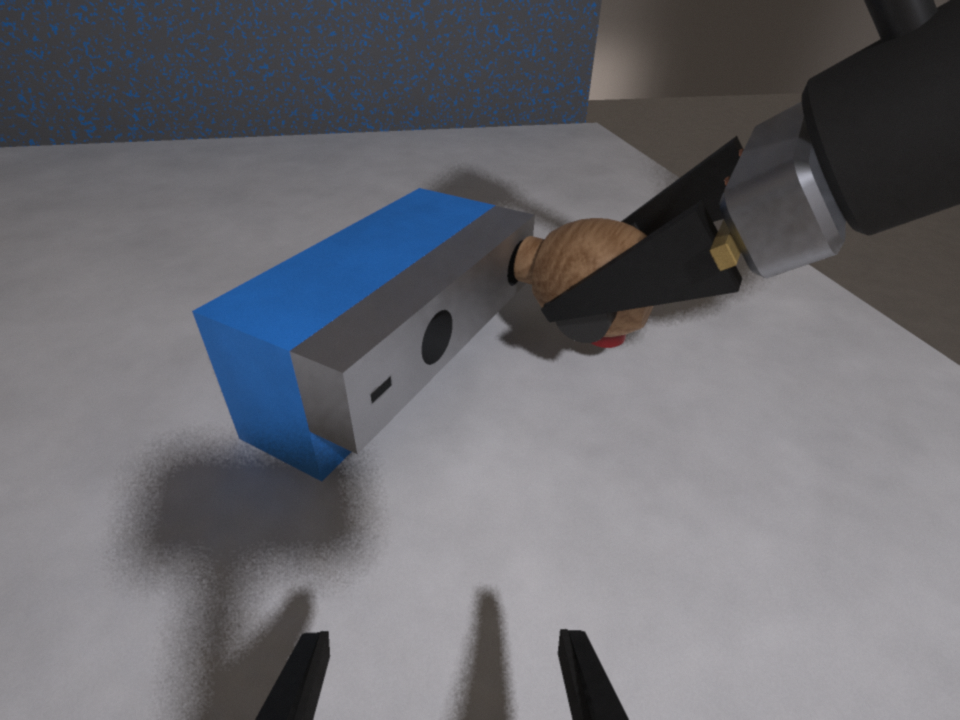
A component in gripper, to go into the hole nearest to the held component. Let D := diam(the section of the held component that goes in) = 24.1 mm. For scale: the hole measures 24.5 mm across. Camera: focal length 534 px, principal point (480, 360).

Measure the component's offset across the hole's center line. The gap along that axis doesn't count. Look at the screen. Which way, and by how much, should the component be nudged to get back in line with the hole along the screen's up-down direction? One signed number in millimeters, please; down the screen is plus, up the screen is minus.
+3.3 mm
